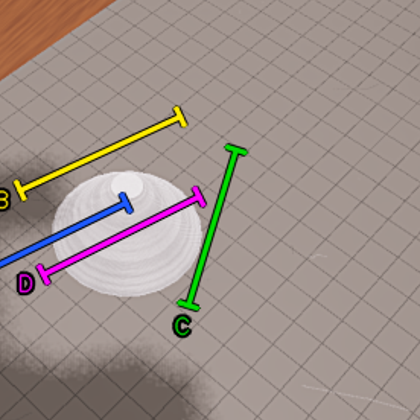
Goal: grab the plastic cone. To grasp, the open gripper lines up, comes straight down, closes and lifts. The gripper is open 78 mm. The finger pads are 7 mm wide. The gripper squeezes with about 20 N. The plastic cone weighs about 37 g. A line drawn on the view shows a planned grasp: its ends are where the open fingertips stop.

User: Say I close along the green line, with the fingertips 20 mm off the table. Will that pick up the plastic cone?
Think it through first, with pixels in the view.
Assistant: Open fingertips: (188, 305) and (236, 149)
Way in: clear.
Between the pads: nothing. They close 17 mm to the side of it.
Answer: No
